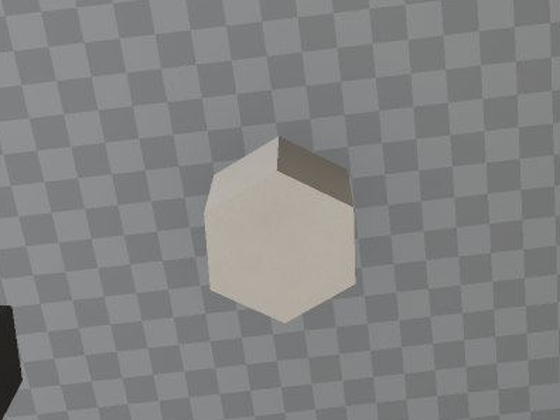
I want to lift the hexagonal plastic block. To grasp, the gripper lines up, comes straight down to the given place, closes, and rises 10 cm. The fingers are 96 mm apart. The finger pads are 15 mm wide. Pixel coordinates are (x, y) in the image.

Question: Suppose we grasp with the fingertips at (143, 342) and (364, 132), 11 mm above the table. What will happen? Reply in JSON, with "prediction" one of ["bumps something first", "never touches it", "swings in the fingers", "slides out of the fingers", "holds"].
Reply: {"prediction": "holds"}
